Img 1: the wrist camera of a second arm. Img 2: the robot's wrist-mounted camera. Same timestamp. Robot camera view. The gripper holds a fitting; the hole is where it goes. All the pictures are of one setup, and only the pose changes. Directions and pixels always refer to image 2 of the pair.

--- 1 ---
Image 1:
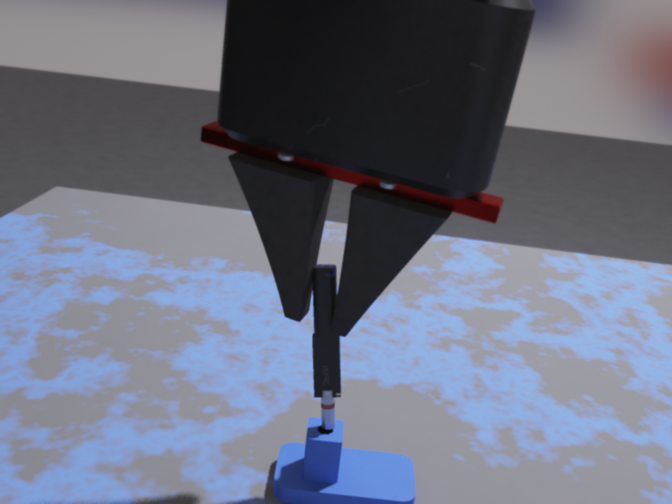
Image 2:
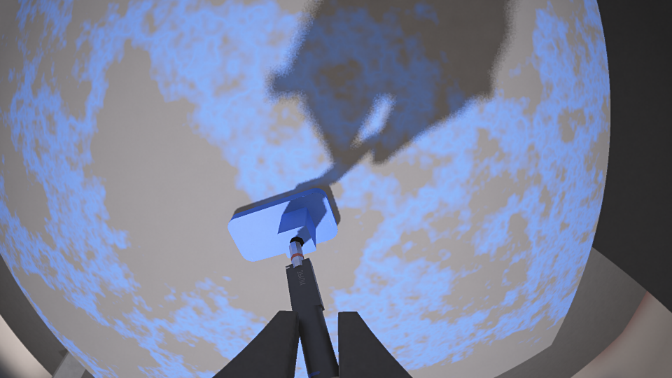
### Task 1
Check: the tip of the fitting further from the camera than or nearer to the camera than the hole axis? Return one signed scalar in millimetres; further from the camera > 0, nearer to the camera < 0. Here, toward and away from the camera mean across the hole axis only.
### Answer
+1.0
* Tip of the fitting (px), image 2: (295, 245)
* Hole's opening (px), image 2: (296, 242)

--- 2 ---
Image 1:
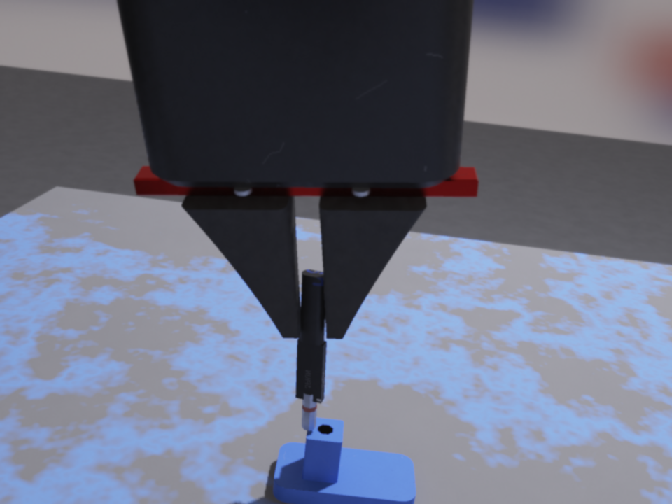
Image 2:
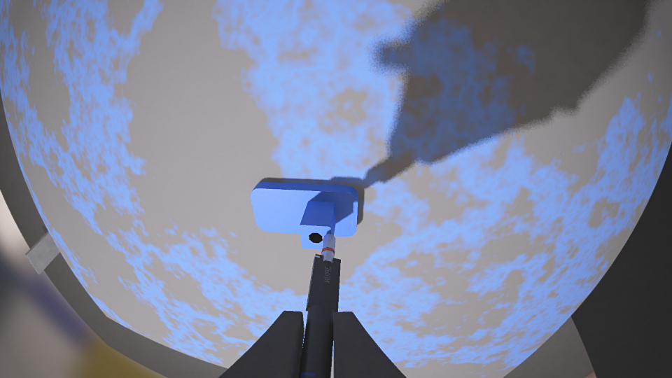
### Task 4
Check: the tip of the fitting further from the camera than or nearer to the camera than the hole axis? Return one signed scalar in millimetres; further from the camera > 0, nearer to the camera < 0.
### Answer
-2.9
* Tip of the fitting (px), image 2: (329, 238)
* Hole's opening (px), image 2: (315, 238)
